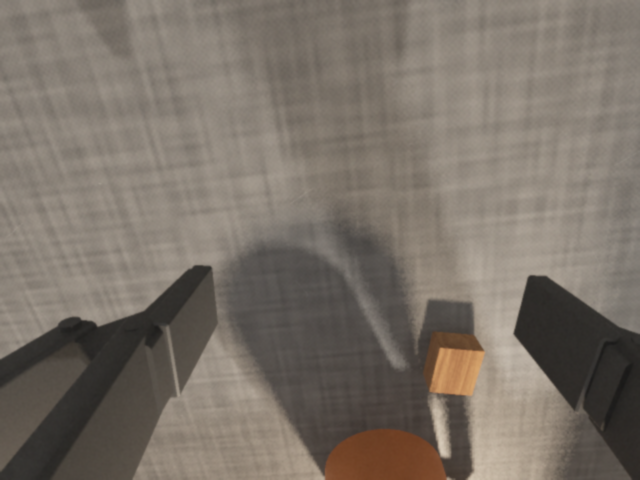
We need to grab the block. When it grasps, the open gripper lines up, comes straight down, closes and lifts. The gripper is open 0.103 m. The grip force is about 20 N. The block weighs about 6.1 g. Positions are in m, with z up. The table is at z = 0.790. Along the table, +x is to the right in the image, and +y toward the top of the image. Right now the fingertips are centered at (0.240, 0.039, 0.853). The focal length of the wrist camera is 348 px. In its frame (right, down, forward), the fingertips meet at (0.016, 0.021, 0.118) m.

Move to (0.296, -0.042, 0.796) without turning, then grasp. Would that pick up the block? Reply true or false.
true
